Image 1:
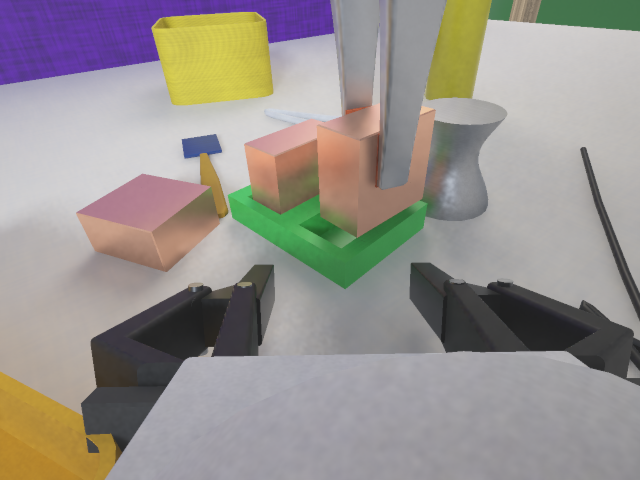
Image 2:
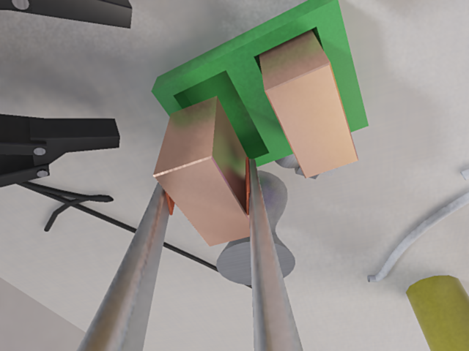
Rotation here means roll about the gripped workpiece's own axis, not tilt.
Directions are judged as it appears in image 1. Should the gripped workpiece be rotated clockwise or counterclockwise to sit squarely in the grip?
Clockwise
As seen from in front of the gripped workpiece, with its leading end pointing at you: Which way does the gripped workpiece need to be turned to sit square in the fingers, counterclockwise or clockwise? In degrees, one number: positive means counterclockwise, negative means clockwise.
22
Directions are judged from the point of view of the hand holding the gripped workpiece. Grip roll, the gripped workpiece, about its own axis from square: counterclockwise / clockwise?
Counterclockwise
